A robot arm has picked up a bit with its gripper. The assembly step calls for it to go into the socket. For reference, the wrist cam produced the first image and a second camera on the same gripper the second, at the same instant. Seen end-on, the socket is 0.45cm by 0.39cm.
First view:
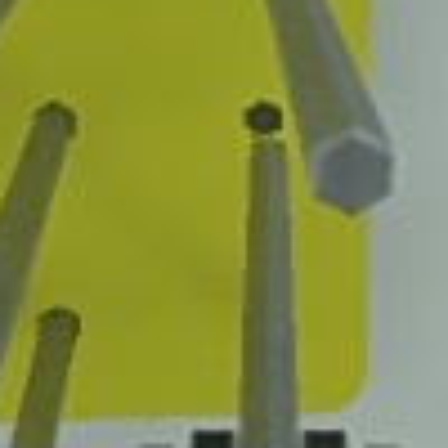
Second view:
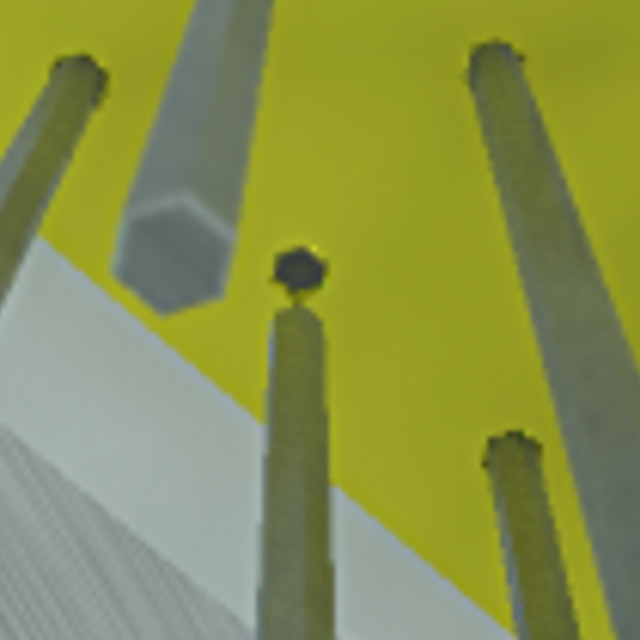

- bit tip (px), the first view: (268, 153)
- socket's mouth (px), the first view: (263, 120)
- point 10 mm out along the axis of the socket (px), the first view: (268, 151)
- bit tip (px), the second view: (296, 329)
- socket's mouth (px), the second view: (299, 274)
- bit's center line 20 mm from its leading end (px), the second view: (296, 444)
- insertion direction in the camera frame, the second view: [0.02, -0.22, 0.98]
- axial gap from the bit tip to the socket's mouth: 10.5 mm
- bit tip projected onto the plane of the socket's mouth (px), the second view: (299, 274)
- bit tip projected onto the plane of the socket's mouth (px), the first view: (263, 120)

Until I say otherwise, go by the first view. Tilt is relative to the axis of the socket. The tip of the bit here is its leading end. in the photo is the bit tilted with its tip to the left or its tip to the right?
right

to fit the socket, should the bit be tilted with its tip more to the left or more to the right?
left

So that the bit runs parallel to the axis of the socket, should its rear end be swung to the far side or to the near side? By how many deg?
1° to the near side
